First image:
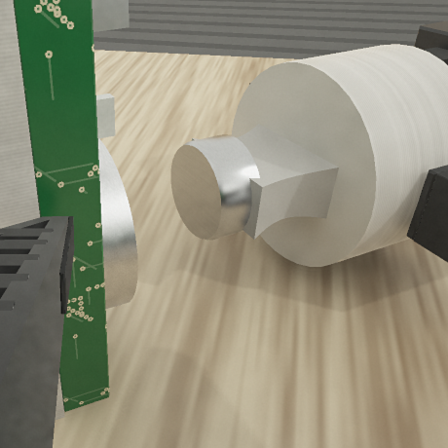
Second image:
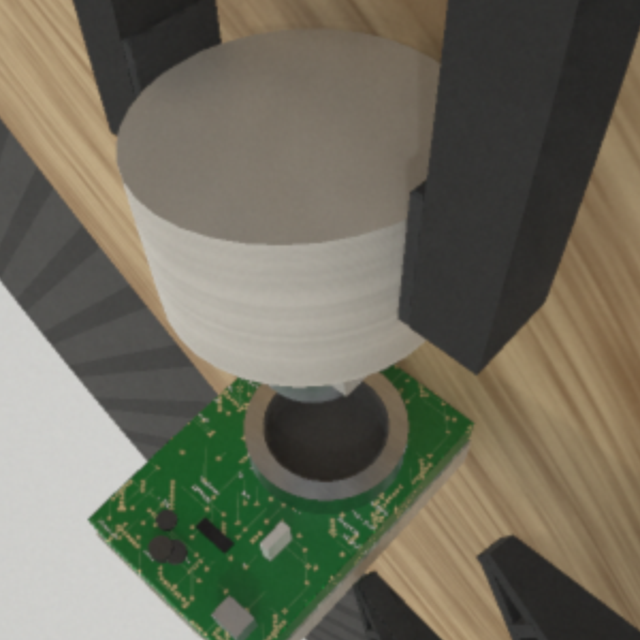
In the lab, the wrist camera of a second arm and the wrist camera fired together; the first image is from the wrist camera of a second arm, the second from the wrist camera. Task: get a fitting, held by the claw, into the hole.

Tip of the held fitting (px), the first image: (194, 192)
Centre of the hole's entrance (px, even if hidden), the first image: (103, 219)
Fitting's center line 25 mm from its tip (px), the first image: (271, 173)
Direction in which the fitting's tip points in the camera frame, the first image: [-0.93, 0.24, -0.29]
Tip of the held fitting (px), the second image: (315, 354)
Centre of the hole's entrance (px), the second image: (326, 424)
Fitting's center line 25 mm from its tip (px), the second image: (309, 283)
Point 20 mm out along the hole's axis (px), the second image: (325, 383)
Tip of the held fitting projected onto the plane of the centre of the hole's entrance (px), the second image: (317, 413)
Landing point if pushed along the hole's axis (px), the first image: (97, 214)
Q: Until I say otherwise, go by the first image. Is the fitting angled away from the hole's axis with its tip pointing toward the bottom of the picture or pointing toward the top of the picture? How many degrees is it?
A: 1 degree down
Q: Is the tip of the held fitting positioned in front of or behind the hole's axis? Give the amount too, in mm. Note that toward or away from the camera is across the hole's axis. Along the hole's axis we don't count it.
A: 3.5 mm behind
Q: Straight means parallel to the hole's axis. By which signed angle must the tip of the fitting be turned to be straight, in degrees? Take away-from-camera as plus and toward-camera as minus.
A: +2°
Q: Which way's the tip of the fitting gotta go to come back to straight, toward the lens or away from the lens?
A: Away
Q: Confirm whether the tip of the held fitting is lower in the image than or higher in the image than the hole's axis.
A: Higher
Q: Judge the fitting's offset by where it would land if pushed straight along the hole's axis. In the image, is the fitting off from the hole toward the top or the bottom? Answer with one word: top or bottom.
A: top
